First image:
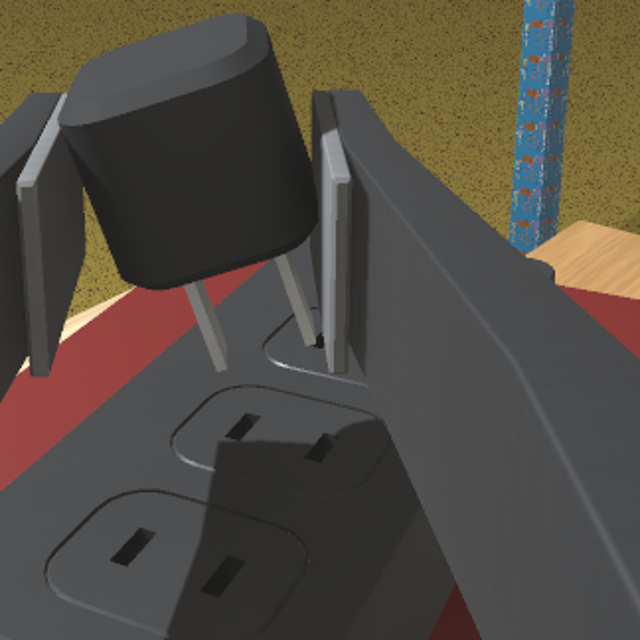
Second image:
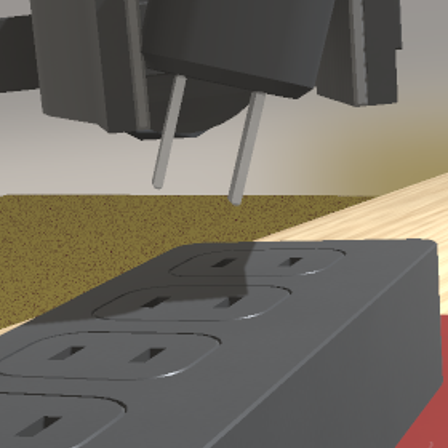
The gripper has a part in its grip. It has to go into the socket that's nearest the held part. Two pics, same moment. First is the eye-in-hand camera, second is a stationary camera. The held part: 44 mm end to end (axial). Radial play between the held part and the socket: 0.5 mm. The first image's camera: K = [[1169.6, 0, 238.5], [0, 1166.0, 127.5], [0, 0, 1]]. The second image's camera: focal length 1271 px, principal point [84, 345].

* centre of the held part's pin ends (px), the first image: [266, 348]
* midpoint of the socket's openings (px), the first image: [282, 436]
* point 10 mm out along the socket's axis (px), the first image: [282, 375]
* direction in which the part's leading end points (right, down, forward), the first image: [0.31, 0.90, 0.32]
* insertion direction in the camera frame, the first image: [0.01, 0.95, 0.30]
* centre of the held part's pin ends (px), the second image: [194, 195]
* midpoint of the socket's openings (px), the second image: [191, 302]
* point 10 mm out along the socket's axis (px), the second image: [185, 241]
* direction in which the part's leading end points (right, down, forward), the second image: [-0.20, 0.96, 0.21]
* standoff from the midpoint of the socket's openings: 16.6 mm
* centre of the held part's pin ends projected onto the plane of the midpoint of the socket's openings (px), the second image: [203, 295]
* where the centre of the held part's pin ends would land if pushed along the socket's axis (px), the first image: [266, 452]
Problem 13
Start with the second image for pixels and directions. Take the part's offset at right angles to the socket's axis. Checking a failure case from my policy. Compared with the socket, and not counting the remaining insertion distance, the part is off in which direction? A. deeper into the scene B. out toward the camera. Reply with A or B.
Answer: A
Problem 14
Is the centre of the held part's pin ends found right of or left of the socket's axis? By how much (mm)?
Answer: right, 2.1 mm
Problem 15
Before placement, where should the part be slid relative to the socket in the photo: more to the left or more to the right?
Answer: It should be slid more to the left.
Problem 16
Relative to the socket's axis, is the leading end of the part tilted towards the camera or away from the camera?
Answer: towards
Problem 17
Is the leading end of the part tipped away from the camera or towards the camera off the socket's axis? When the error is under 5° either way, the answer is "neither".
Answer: neither
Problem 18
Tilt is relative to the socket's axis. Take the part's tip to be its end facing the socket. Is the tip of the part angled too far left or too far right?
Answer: Too far left
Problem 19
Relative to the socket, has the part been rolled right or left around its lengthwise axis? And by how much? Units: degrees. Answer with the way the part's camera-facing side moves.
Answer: right, 27°
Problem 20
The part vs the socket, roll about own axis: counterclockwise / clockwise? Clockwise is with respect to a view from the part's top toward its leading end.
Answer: counterclockwise
